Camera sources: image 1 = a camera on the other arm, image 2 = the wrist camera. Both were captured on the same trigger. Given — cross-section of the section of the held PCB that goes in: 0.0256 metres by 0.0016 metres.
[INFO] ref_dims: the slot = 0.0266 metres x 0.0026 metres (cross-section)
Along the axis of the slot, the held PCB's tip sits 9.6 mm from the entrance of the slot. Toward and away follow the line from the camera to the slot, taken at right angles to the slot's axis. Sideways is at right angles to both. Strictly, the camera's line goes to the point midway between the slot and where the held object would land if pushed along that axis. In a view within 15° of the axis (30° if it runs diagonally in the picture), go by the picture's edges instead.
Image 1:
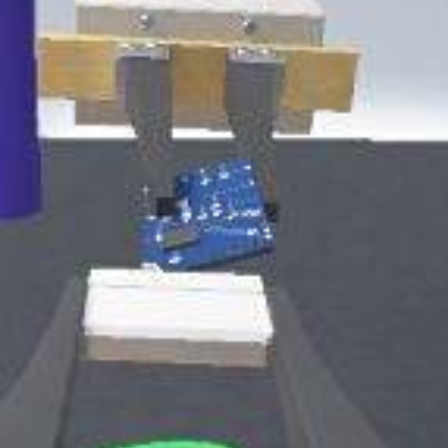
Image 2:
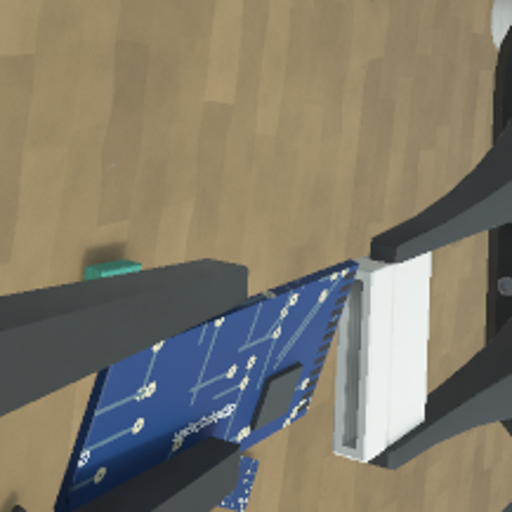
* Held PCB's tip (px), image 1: [208, 265]
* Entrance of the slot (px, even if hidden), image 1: [175, 287]
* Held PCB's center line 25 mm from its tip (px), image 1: [203, 220]
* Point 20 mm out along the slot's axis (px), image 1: [173, 246]
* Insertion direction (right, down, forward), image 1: [0.00, 0.39, -0.92]
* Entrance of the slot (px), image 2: [352, 363]
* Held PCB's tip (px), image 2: [328, 336]
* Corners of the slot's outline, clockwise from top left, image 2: [348, 277], [363, 280], [356, 449], [341, 445]
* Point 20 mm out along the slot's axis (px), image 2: [288, 397]
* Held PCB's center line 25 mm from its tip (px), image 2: [239, 380]
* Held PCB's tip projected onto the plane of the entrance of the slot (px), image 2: [357, 322]
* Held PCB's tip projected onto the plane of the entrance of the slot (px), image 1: [211, 286]
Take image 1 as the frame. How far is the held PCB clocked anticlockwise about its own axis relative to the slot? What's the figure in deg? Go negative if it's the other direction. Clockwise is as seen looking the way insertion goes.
-18
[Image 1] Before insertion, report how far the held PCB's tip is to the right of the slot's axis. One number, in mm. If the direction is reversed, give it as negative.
6
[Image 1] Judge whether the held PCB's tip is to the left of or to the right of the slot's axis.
Right
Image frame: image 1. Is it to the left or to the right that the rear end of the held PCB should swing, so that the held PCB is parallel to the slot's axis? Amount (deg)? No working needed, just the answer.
0°
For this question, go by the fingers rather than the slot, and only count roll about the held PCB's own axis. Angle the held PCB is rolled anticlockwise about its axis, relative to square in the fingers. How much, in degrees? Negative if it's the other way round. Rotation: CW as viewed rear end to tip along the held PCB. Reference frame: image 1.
-18
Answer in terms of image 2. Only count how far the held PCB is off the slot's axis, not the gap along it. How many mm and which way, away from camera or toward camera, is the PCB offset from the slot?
4 mm toward the camera.
